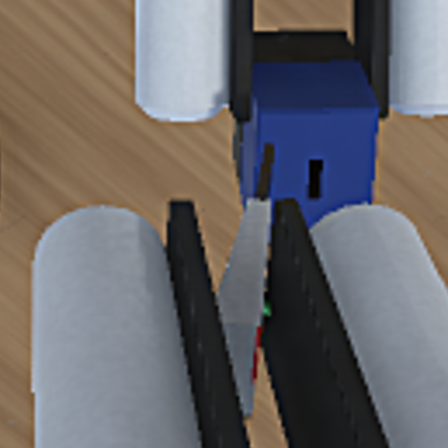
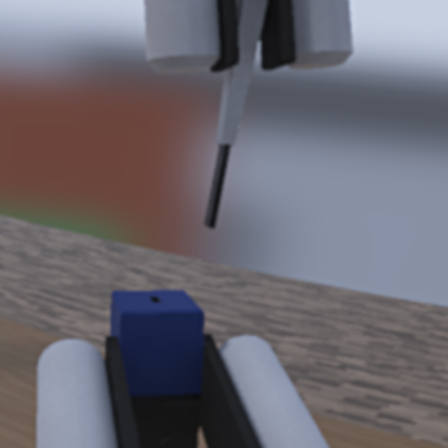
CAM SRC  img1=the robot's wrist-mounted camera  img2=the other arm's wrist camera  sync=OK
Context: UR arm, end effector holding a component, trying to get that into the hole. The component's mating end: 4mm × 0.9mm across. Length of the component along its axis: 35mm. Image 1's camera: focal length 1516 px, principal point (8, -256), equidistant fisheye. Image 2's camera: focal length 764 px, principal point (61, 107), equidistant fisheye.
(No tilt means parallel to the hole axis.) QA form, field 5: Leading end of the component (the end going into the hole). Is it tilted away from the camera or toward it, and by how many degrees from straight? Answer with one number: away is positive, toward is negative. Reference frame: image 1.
3.7°

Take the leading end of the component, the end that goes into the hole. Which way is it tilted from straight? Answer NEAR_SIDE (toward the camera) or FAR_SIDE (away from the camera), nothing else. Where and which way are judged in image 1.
FAR_SIDE

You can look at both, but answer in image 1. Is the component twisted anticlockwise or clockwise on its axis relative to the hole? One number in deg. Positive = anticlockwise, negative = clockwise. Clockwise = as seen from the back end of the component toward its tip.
-2.1

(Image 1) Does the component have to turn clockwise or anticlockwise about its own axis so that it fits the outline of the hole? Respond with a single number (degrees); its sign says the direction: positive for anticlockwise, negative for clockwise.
2.1

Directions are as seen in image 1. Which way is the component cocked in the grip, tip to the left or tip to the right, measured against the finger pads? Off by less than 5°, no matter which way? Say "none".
Right

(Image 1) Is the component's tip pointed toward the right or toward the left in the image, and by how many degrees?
Toward the right, 9.5°

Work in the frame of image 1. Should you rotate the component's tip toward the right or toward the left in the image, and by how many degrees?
Toward the left, 9.5°

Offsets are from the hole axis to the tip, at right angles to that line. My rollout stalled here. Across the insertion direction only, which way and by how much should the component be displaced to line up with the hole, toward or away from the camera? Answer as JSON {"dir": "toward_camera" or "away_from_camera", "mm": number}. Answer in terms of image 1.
{"dir": "away_from_camera", "mm": 9.3}

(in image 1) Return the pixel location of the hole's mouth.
(315, 180)

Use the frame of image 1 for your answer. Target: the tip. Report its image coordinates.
(268, 162)

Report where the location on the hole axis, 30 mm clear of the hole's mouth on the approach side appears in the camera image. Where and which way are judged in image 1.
(362, 339)

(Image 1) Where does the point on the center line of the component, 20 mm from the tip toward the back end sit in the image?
(249, 268)

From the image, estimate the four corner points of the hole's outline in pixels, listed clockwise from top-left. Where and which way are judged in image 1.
(309, 160), (322, 160), (320, 199), (307, 200)

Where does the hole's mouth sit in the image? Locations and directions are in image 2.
(155, 299)

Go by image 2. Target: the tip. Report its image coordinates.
(209, 226)

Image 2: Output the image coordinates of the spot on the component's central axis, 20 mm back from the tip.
(235, 87)

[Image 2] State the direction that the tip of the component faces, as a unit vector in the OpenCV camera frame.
[-0.19, 0.98, -0.03]

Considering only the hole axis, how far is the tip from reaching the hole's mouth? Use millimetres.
12.1 mm

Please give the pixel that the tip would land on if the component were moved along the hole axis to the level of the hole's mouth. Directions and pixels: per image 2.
(206, 310)

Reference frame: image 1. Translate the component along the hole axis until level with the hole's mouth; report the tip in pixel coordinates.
(255, 109)

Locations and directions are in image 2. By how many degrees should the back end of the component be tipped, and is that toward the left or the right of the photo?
10.2°, toward the left.

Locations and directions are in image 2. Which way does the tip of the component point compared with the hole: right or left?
Left
